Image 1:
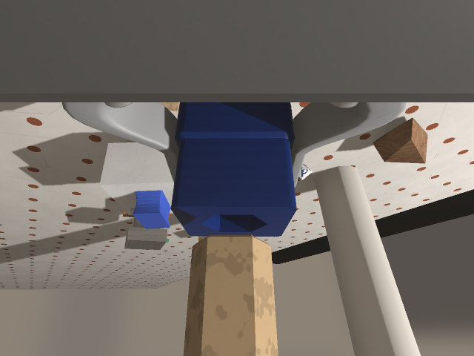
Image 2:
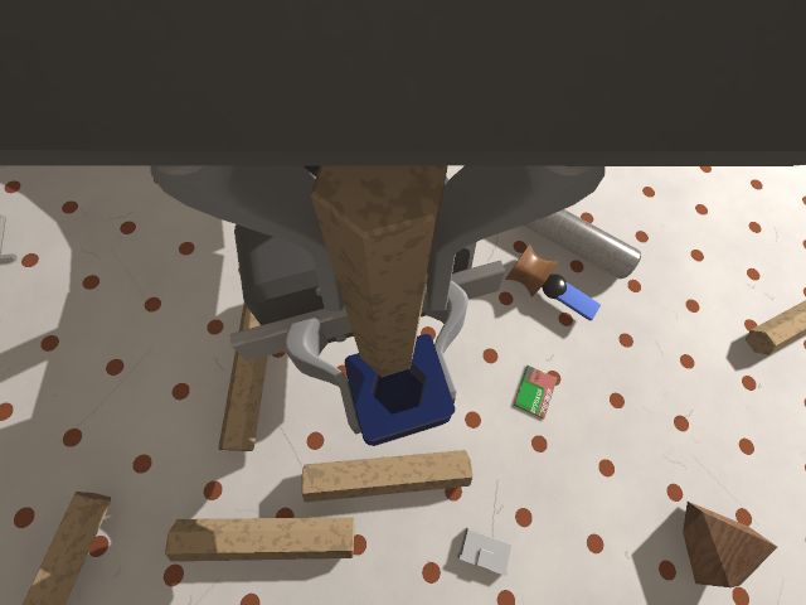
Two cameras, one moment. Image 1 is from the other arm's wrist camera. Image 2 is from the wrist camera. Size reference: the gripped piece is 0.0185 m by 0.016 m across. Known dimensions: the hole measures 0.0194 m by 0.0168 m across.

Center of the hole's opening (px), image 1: (234, 224)
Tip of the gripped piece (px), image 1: (231, 243)
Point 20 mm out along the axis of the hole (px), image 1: (233, 301)
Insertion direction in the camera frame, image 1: [0.01, -0.89, 0.45]
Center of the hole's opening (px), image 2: (398, 385)
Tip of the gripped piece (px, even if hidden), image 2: (388, 349)
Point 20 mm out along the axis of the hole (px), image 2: (399, 375)
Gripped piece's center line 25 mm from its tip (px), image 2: (387, 325)
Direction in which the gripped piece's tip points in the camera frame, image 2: [-0.02, 0.35, 0.94]
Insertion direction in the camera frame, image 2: [-0.02, 0.31, 0.95]
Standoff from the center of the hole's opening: 8 mm
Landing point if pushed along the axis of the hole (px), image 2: (388, 354)
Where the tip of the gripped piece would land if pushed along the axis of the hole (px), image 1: (232, 211)
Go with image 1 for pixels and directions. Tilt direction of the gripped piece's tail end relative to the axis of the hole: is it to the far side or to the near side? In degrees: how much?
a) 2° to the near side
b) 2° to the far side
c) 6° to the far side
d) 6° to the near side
a
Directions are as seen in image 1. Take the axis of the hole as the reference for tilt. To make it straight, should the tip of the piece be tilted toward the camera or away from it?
The tip should be tilted 2° toward the camera.
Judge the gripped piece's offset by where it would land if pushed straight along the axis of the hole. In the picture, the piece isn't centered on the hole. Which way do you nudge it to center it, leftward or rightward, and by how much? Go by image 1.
Rightward, 1 mm
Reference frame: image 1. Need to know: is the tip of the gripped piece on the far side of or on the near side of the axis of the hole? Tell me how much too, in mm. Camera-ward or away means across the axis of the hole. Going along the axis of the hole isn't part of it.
11 mm to the near side
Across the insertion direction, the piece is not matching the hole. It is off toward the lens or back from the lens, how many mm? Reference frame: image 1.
Toward the lens, 11 mm.
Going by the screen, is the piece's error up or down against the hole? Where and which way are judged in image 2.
The error is up on the screen.
